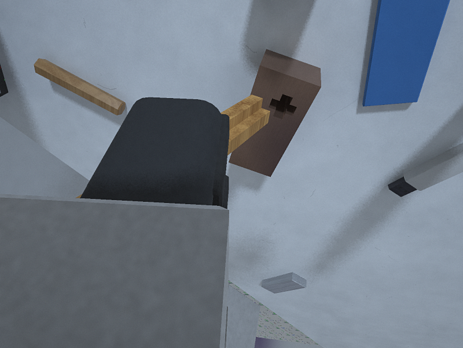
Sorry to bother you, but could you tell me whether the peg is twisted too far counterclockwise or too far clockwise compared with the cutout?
Counterclockwise
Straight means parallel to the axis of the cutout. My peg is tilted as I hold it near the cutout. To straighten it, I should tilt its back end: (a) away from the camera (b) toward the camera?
a
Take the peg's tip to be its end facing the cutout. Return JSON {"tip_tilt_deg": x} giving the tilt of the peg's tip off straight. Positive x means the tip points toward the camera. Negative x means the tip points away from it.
{"tip_tilt_deg": -4.9}
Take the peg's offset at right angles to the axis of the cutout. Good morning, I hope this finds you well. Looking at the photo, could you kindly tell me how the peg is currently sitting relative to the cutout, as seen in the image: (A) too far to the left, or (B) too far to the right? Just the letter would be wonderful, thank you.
A
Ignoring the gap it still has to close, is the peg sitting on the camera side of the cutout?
Yes
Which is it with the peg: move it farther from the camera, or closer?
Move it farther from the camera, 11.6 mm.
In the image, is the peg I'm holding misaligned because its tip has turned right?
Yes
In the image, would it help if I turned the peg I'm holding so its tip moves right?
No
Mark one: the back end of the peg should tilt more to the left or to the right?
right
